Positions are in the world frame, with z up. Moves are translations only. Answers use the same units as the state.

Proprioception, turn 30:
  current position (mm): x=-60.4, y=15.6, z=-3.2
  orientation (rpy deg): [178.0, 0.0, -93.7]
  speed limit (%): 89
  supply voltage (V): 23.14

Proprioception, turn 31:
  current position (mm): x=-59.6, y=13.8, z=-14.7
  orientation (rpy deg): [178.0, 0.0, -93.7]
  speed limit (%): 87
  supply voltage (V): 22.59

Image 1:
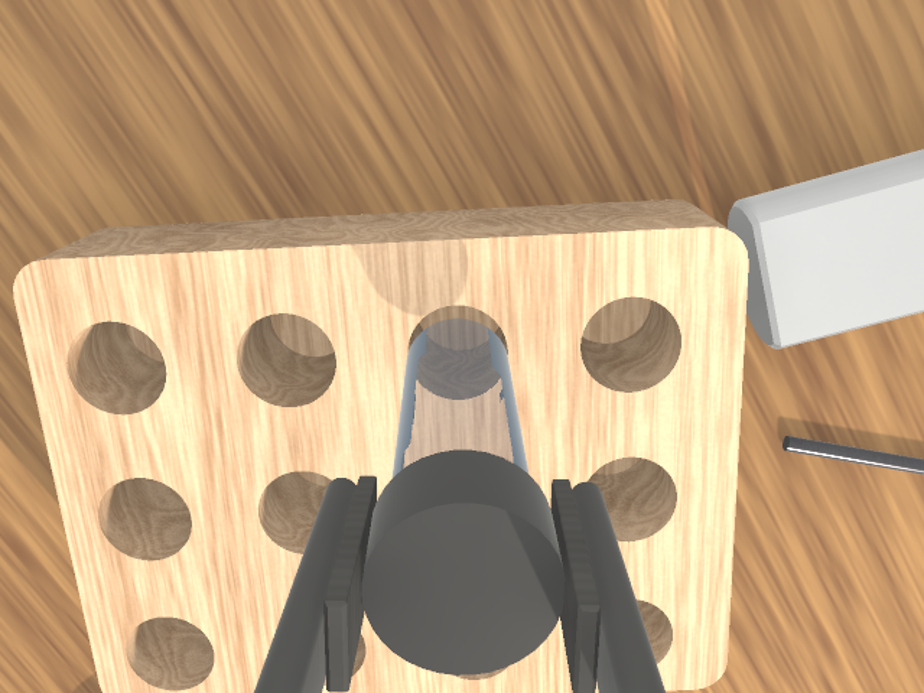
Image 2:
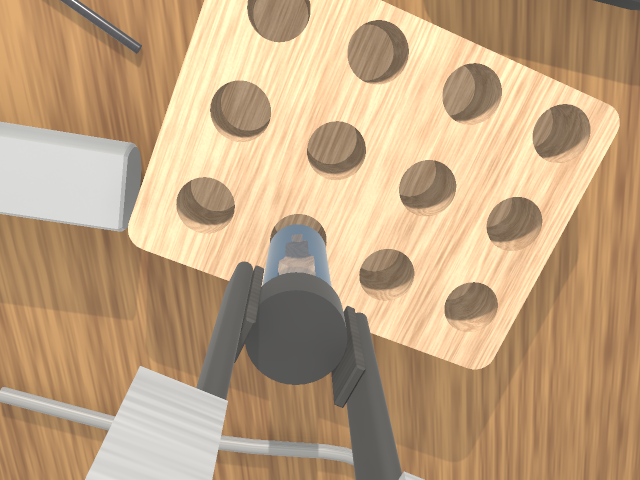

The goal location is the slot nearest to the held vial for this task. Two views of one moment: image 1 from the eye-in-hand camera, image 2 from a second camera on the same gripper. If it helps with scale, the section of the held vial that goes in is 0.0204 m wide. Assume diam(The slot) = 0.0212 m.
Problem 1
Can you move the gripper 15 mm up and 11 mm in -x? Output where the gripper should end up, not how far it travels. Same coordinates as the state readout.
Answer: x=-70.6, y=13.8, z=0.3

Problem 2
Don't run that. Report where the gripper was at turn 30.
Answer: x=-60.4, y=15.6, z=-3.2

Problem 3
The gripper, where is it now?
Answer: x=-59.6, y=13.8, z=-14.7
